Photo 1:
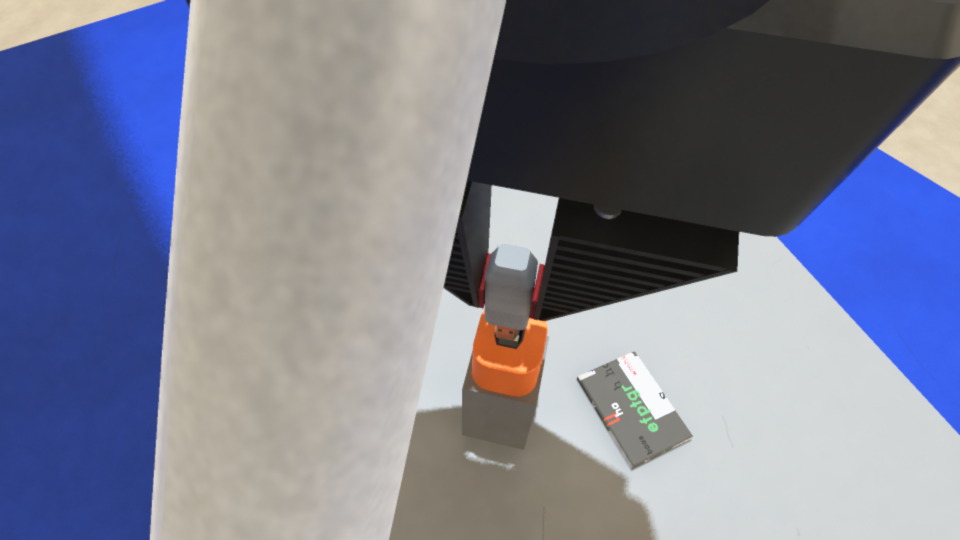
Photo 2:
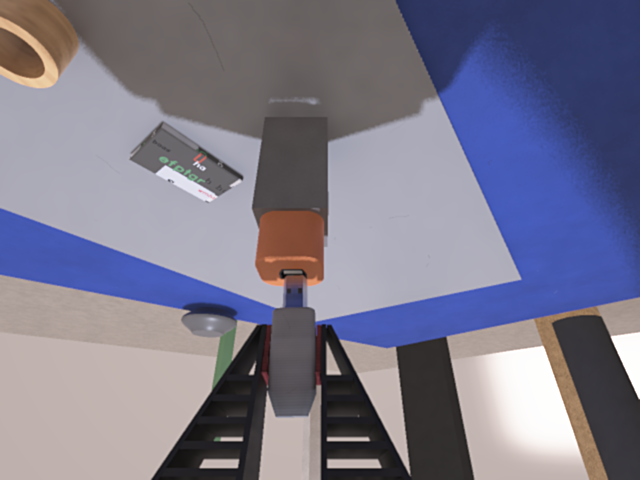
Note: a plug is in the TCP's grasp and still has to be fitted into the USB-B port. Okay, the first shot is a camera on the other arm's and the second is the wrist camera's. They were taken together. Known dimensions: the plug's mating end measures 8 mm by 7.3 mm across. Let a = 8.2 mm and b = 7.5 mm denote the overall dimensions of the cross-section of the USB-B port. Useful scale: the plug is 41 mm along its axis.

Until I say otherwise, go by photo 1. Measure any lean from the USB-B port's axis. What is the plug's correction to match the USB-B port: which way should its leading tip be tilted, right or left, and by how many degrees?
Left, 2 degrees

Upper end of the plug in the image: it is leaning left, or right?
left

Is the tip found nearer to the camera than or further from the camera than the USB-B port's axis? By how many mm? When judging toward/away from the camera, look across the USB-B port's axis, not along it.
1.0 mm further

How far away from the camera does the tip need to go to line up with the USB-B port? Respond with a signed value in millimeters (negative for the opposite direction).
-1.0

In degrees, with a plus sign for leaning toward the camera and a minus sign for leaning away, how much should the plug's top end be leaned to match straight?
-2°

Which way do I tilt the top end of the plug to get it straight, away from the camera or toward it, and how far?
Away from the camera, 2 degrees
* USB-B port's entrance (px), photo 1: (509, 335)
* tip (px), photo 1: (507, 329)
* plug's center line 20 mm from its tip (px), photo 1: (509, 298)
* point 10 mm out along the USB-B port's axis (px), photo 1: (511, 319)
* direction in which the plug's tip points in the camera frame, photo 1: [0.00, 0.56, 0.83]
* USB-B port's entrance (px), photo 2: (292, 274)
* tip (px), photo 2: (295, 279)
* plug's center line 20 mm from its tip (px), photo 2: (294, 338)
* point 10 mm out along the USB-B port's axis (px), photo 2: (291, 302)
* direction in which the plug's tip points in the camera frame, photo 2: [-0.02, -0.84, 0.54]
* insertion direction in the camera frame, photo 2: [0.00, -0.86, 0.51]
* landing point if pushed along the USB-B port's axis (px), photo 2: (295, 275)
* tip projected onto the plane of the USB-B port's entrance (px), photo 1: (506, 332)
